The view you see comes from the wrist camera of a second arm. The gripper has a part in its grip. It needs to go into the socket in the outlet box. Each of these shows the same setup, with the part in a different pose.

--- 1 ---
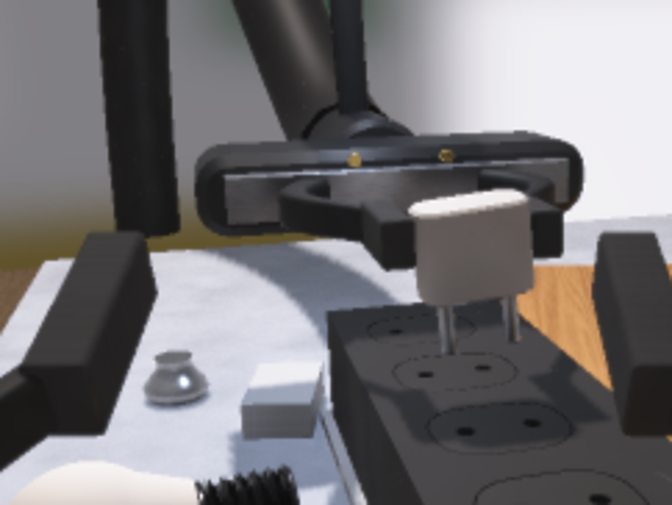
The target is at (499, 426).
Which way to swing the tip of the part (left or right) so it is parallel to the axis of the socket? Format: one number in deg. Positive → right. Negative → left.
-5
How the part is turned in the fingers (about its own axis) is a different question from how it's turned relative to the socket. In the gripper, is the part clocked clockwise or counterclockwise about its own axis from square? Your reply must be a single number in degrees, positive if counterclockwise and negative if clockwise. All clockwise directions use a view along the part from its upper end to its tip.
0
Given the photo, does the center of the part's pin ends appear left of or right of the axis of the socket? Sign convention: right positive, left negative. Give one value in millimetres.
-5
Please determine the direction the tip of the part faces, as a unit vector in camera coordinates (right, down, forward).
[0.10, 0.95, 0.29]

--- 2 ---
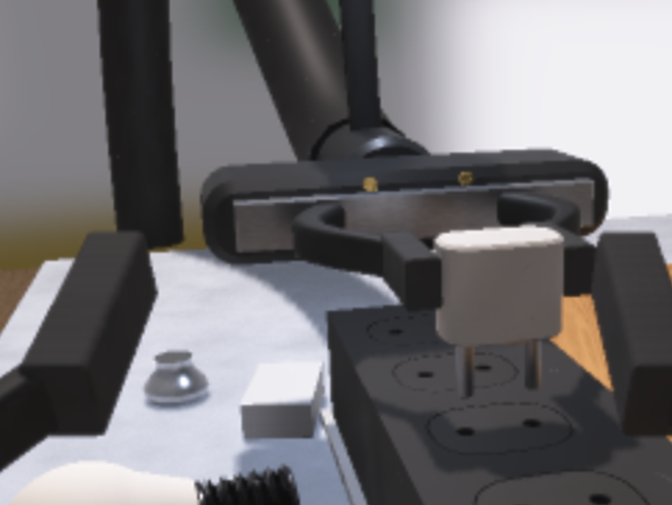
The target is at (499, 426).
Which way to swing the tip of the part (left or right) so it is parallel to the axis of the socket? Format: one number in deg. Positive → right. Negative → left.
0
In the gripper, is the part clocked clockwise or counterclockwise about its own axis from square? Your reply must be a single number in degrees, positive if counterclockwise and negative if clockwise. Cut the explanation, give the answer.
0
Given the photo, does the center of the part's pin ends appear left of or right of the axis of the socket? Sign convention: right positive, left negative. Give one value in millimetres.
0
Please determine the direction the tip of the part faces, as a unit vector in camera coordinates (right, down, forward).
[0.02, 0.97, 0.26]

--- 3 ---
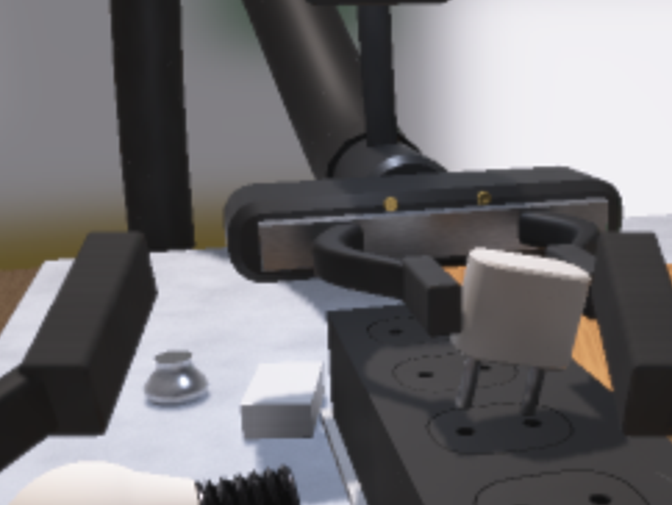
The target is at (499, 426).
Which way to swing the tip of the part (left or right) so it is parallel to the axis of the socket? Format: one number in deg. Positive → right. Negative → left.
13
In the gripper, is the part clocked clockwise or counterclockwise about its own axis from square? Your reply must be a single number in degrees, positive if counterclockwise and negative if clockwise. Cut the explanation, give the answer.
0
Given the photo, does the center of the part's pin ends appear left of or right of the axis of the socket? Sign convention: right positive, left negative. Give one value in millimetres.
-1
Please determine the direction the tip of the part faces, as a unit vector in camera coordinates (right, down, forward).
[-0.21, 0.95, 0.22]

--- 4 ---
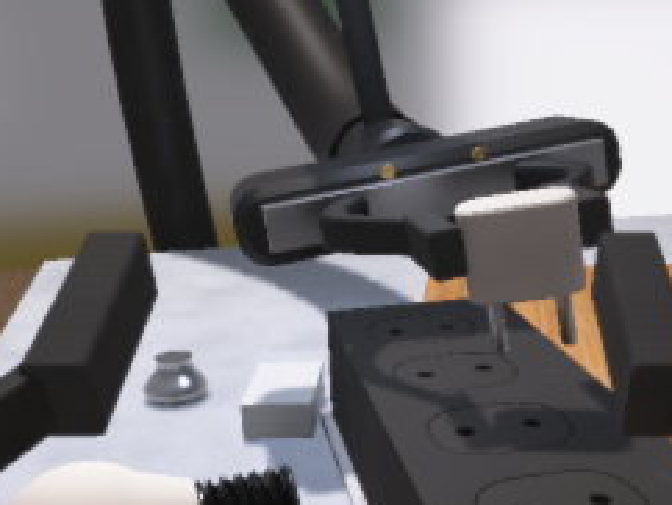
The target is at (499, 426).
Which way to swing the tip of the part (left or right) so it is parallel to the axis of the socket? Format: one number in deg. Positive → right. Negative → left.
-8
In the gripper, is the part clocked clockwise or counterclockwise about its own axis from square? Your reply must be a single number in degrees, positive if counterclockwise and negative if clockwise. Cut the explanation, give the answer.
-18
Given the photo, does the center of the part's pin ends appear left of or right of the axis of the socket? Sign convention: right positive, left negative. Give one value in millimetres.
10
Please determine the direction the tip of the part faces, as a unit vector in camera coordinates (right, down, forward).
[0.16, 0.95, 0.26]

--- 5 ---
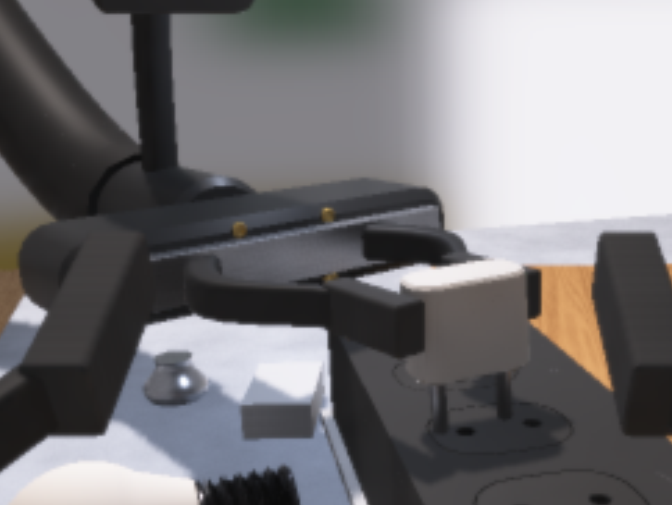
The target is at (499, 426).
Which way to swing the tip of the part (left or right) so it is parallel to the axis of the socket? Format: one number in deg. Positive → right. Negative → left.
-3
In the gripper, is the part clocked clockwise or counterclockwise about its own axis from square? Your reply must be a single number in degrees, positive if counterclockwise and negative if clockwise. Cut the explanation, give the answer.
-20
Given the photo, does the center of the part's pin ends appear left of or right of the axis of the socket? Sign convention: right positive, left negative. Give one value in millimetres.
-7
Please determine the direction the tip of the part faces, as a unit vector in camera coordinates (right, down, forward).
[0.08, 0.97, 0.24]

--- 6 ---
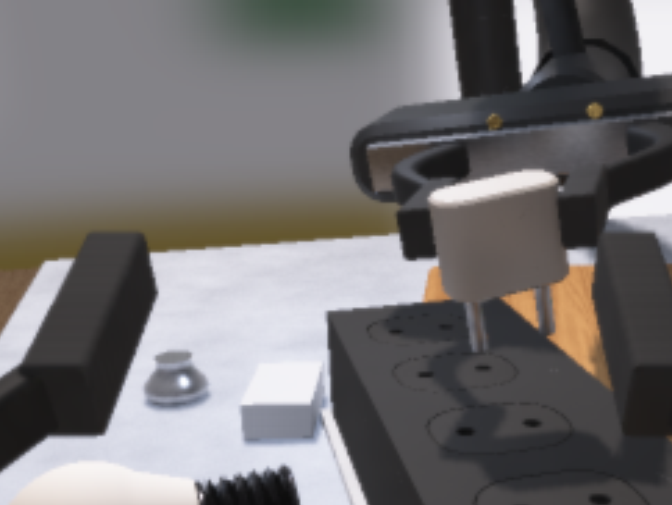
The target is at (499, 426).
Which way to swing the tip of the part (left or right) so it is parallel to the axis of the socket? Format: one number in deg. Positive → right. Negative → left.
-8
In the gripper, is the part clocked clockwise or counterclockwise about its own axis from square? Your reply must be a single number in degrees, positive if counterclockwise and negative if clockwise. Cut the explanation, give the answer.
30
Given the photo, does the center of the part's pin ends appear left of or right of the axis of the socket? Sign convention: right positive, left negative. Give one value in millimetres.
4
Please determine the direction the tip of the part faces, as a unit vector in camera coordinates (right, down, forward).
[0.16, 0.94, 0.31]
